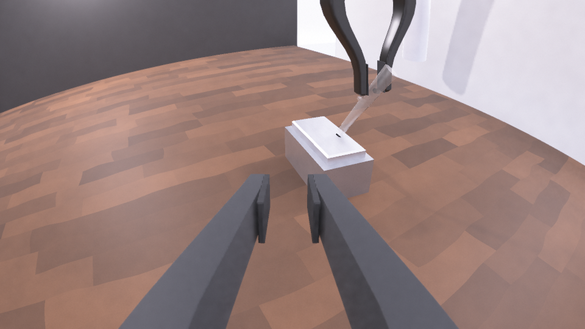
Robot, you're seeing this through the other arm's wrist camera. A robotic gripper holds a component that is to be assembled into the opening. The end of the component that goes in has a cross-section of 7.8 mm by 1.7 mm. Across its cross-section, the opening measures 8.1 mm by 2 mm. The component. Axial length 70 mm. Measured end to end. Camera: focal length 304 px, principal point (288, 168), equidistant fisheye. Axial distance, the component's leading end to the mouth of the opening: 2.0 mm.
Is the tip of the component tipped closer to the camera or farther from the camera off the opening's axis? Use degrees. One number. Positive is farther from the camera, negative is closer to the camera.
12
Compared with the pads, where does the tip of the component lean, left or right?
left
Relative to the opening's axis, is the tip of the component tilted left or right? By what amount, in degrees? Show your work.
Tip at (339, 132)
50 mm back along its center line: (375, 89)
If it were straight, that would be at (343, 74)
The difference has a component of 32.0 px right
At about 1.29 px/mm, that's 32.0 / 1.29 = 24.8 mm
Its back end leans asin(24.8 / 50) = 30° that way, so its tip points left
Answer: left, 30 degrees
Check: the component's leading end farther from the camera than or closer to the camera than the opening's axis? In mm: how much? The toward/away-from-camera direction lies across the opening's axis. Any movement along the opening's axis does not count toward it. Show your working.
Tip at (339, 132), opening at (338, 135)
Gap along the axis ≈ 2.0 mm
Pushed straight in, it lands at (339, 134)
Its miss has a component of 1.5 px farther from the camera
Scale that way ≈ 0.51 px/mm
Offset = 1.5 / 0.51 = 2.9 mm
Answer: farther, 2.9 mm
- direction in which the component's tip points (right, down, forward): [-0.45, 0.58, 0.68]
